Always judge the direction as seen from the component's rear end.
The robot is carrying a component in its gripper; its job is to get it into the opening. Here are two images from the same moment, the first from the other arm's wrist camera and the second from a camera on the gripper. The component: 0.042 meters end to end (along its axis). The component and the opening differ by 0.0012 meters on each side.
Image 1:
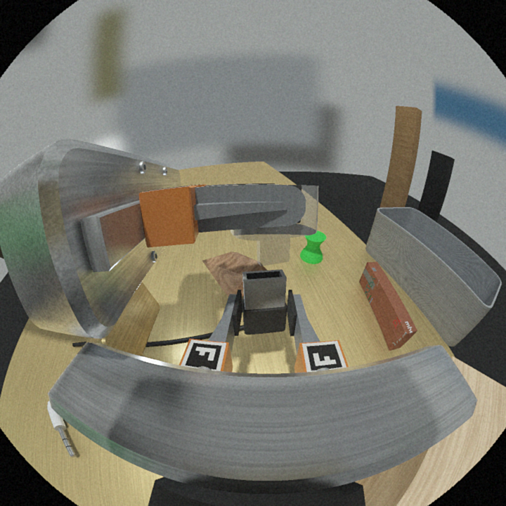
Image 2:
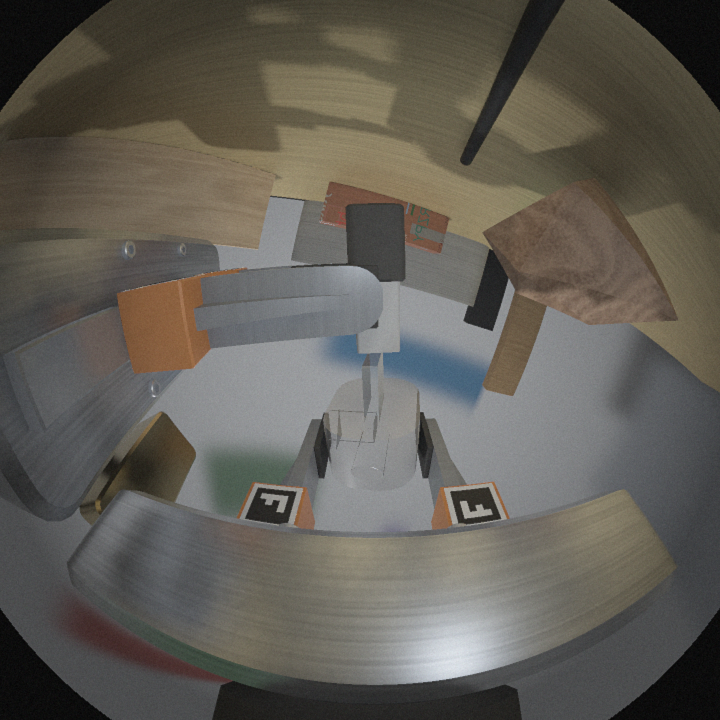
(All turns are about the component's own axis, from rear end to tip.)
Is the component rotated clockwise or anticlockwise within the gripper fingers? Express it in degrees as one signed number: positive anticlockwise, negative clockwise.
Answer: 8
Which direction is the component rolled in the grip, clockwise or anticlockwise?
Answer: anticlockwise
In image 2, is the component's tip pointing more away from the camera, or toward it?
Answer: toward
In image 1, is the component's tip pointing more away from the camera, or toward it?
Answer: away
